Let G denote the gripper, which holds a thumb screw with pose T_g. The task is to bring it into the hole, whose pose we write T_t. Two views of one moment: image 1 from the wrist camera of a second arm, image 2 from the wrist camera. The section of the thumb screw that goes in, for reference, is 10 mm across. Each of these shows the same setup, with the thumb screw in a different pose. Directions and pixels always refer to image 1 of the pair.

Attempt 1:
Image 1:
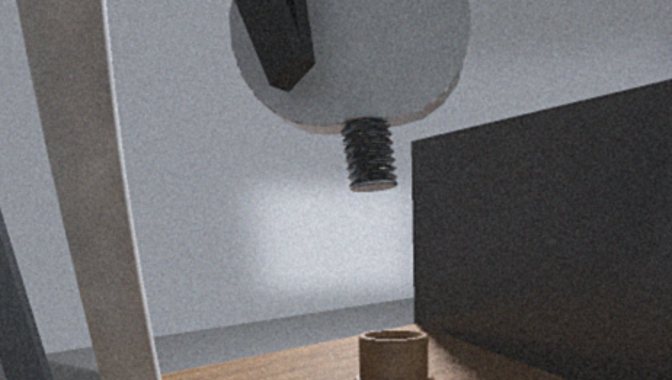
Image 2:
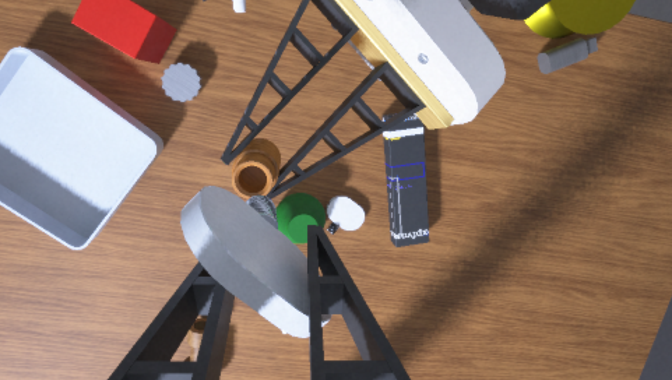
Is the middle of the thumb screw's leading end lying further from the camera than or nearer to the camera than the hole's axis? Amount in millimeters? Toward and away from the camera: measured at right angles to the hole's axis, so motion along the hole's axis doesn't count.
Nearer, 4.7 mm
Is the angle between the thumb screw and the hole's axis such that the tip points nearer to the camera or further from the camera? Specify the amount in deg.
Further, 2.3 degrees
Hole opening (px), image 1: (393, 334)

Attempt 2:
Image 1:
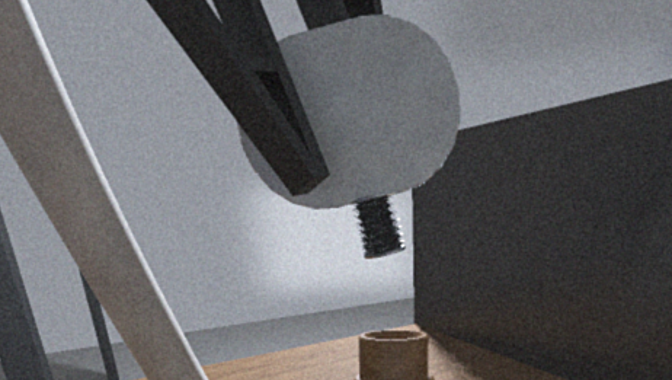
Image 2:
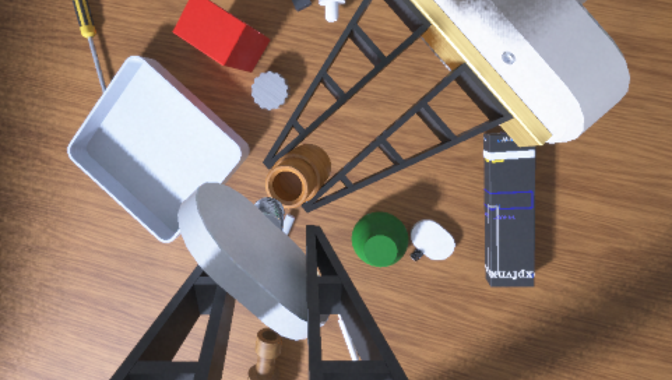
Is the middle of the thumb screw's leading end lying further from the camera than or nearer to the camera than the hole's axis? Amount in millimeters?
Further, 1.7 mm
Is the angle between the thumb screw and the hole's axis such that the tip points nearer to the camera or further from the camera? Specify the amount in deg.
Further, 8.9 degrees
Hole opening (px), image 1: (393, 334)

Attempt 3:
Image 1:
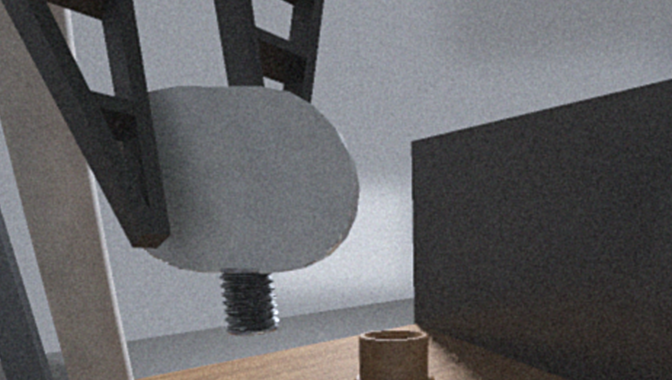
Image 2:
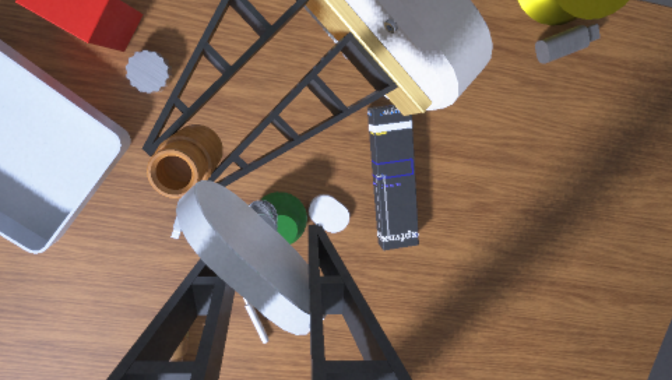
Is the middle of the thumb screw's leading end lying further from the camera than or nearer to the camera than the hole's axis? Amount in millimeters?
Nearer, 3.9 mm
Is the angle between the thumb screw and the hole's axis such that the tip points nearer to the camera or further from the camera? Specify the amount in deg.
Further, 5.2 degrees
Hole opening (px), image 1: (393, 334)

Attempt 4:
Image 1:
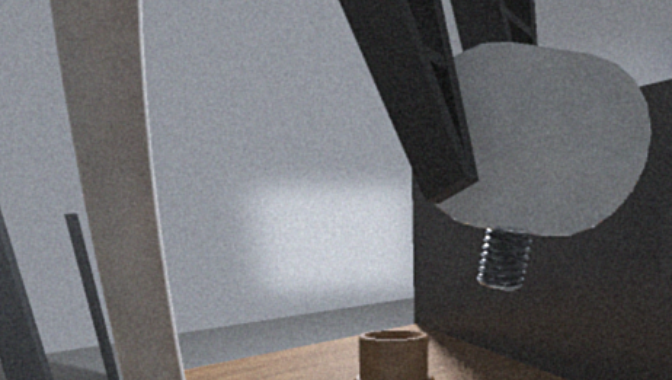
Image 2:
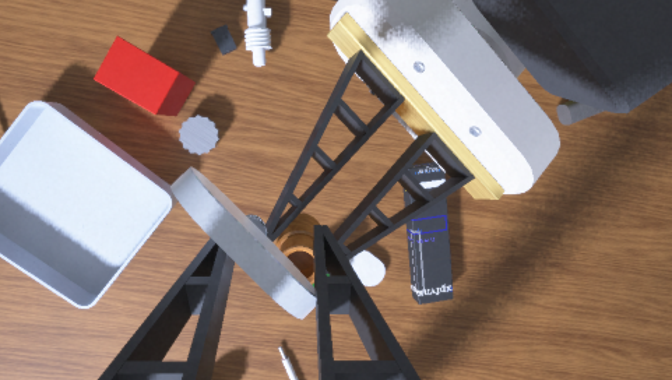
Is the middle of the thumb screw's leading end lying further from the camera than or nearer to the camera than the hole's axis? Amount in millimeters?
Nearer, 0.2 mm
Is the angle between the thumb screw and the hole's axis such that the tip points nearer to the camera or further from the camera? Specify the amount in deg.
Further, 14.9 degrees
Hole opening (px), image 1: (393, 334)

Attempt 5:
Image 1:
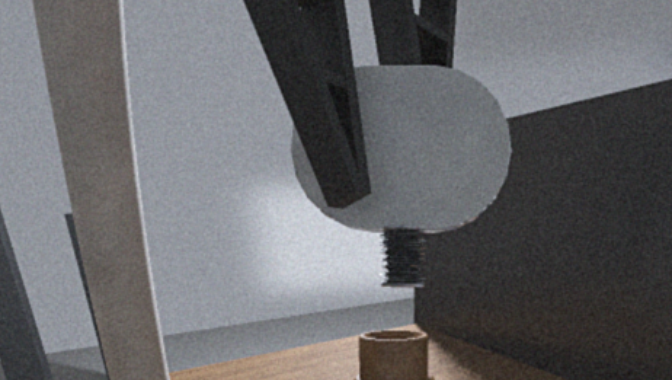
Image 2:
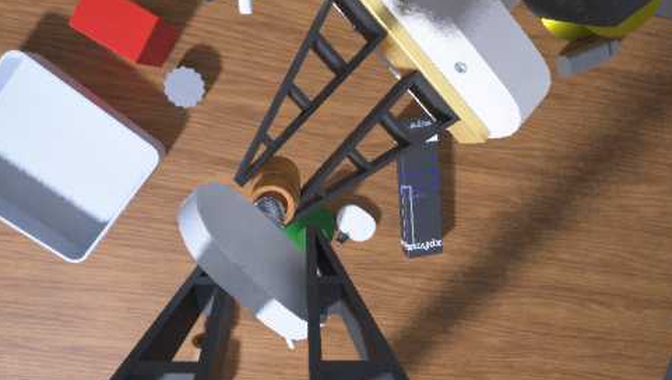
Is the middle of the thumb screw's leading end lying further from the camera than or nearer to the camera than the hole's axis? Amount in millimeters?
Nearer, 2.2 mm
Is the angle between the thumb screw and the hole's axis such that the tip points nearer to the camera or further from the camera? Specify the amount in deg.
0.0 degrees
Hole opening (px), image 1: (393, 334)
